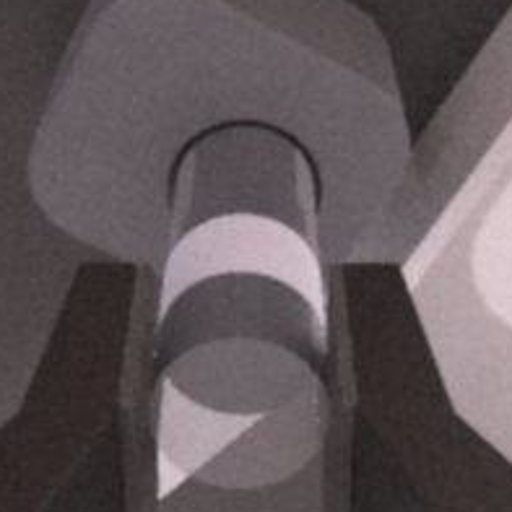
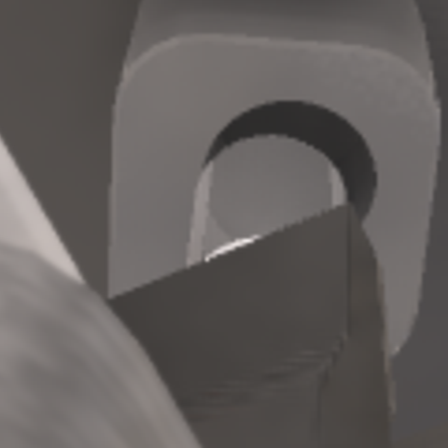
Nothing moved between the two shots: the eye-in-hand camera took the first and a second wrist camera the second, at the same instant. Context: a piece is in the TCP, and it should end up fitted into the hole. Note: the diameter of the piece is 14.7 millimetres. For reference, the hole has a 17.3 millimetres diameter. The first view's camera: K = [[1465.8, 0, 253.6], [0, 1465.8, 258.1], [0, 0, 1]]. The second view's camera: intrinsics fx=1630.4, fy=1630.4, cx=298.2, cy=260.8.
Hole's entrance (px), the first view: [244, 191]
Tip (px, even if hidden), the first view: [244, 186]
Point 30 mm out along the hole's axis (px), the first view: [242, 329]
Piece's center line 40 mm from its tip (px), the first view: [239, 386]
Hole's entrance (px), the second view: [289, 181]
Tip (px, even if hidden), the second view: [271, 200]
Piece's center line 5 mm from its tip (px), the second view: [270, 223]
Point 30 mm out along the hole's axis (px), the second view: [286, 334]
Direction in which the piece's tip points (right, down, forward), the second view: [0.00, -0.47, 0.88]
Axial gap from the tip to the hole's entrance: 2.8 mm
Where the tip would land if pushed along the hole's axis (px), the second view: [271, 187]
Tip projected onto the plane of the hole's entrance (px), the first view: [244, 175]

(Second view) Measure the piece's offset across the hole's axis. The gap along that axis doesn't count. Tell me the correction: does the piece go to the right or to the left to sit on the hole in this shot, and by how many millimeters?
To the right, 1.8 millimeters

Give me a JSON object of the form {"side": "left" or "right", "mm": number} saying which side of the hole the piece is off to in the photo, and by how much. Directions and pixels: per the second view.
{"side": "left", "mm": 1.8}

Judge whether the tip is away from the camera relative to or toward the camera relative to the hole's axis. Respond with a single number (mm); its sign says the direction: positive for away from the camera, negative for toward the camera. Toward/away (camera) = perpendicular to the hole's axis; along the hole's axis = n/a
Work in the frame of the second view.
0.8

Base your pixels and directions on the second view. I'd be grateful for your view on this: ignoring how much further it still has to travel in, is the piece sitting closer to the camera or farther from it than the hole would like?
farther

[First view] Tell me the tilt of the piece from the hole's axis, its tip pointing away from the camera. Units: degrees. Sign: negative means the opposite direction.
0

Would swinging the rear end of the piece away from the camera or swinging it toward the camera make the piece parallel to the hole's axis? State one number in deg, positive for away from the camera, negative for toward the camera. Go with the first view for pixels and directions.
0
